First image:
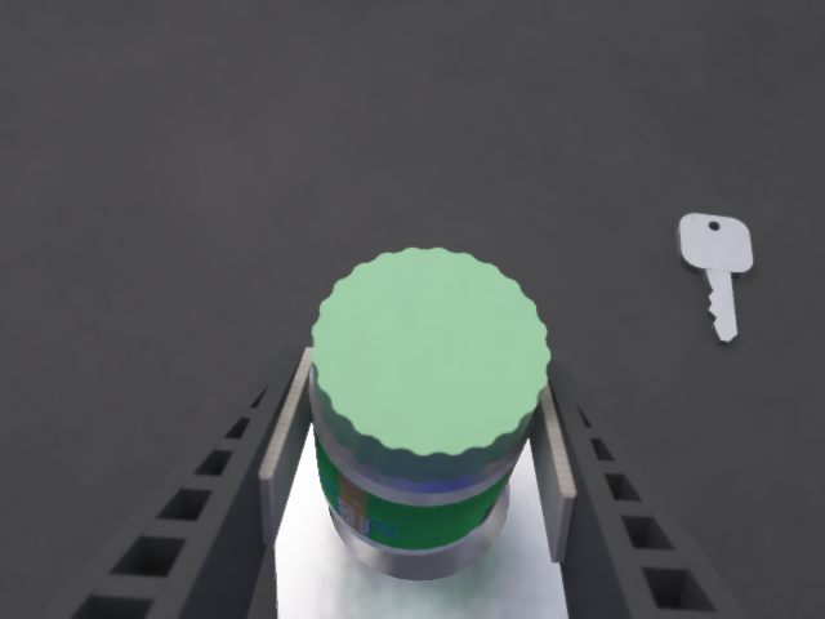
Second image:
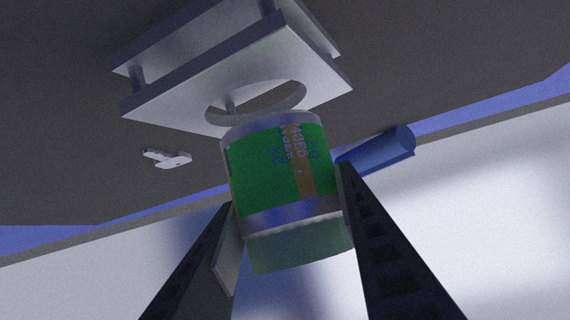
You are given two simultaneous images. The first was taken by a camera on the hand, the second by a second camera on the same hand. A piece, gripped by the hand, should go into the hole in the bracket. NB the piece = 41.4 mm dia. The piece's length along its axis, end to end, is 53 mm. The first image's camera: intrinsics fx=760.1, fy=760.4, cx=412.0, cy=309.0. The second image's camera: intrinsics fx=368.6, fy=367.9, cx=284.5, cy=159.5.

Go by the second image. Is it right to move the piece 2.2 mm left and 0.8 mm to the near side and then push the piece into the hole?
Yes. It's already straight, so go ahead.
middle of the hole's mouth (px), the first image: [418, 486]
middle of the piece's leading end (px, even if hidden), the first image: [411, 463]
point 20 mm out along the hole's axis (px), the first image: [421, 453]
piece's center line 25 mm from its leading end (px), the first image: [419, 416]
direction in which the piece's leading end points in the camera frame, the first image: [-0.06, 0.54, 0.84]
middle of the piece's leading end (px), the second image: [269, 128]
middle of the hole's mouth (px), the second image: [256, 105]
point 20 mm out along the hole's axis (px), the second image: [270, 151]
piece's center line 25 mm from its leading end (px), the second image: [284, 187]
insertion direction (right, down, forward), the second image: [-0.28, -0.94, 0.21]
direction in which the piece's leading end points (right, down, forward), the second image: [-0.25, -0.95, 0.20]
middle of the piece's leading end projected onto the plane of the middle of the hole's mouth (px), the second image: [262, 104]
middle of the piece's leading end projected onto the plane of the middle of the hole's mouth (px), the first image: [410, 480]

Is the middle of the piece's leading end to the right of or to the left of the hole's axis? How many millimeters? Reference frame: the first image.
2.1 mm left
